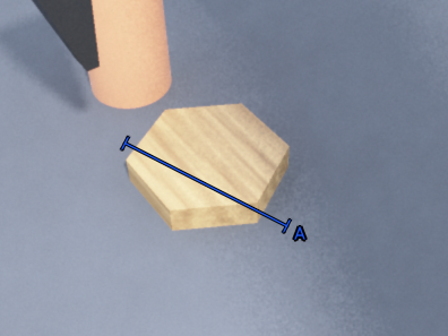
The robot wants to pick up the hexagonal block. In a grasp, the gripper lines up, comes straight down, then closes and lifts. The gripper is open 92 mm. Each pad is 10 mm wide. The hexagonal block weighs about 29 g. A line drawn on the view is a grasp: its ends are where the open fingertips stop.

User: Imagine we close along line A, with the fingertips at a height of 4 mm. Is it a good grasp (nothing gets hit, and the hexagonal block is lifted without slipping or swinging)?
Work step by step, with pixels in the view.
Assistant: Open fingertips: (125, 143) and (286, 225)
Way in: clear.
The fingers overlap it by 9 mm from their tips.
Width at the pads: 66 mm
Once gripped, the pads press on it about 5° from head-on.
Weight: about 29 g
Center of mass: (209, 163), 10 mm horizontally from the middle of where it's gripped
The pads can hold that.
Answer: Yes.
